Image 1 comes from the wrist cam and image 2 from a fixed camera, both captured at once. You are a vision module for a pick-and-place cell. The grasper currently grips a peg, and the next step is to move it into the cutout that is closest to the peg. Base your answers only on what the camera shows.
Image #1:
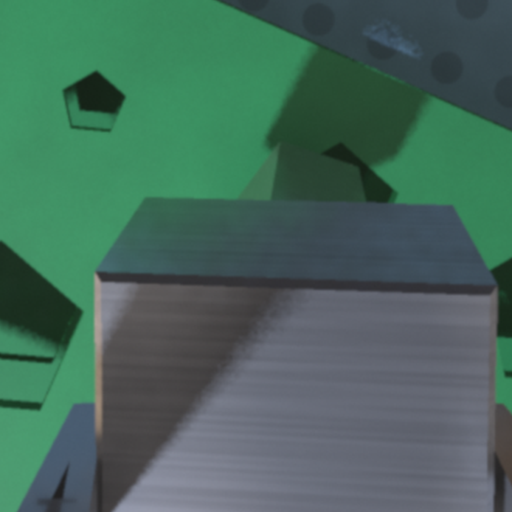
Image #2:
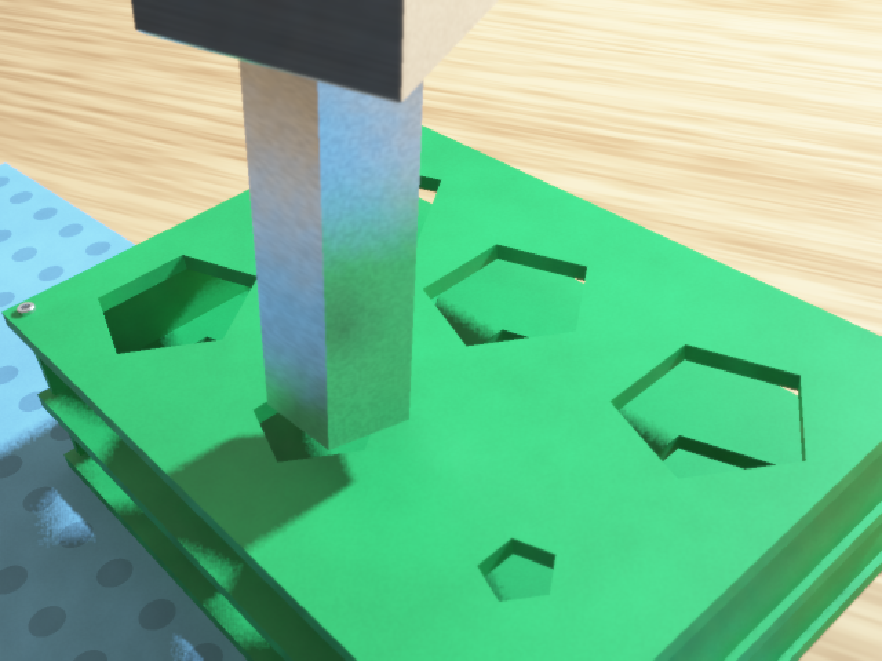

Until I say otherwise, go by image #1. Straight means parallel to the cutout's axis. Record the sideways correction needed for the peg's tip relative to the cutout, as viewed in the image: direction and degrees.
Left, 9°
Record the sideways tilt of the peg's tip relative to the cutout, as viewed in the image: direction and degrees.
Right, 9°
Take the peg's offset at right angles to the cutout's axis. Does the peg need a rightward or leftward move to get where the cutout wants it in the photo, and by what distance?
Rightward, 10.2 mm
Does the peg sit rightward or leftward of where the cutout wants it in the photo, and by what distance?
Leftward, 10.2 mm
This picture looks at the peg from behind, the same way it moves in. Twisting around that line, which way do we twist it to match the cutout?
Clockwise.
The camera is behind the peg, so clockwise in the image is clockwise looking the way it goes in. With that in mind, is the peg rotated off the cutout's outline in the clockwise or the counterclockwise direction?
It's rotated off in the counterclockwise direction.
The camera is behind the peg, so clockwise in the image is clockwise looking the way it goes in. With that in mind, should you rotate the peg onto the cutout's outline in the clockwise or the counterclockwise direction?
Rotate it in the clockwise direction.
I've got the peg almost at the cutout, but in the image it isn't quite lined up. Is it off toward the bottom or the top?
top
